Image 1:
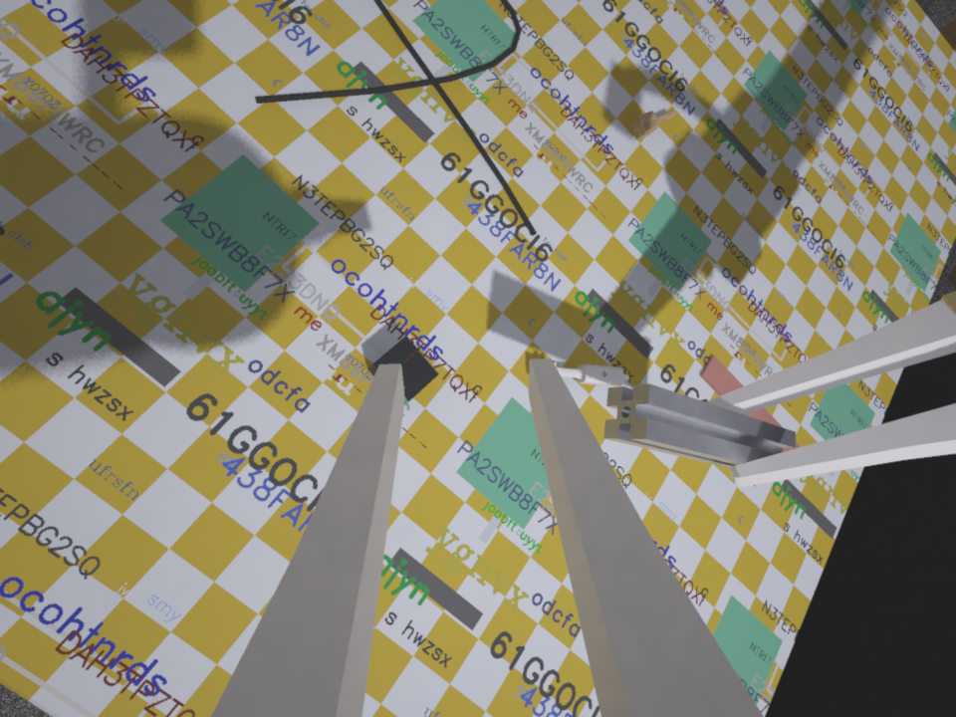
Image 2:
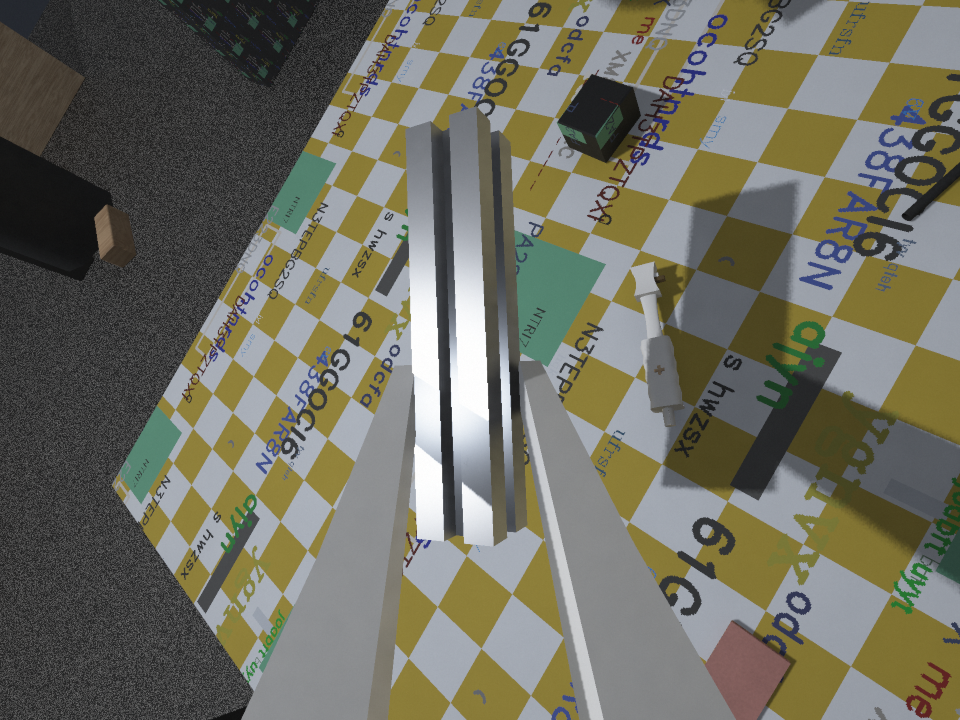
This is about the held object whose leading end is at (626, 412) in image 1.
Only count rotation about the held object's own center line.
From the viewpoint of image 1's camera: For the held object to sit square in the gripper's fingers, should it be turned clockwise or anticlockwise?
anticlockwise

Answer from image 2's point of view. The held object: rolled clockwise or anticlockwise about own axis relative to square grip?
anticlockwise

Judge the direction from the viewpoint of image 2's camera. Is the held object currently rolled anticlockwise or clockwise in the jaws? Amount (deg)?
anticlockwise, 28°

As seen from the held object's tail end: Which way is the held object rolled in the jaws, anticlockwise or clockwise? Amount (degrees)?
anticlockwise, 28°
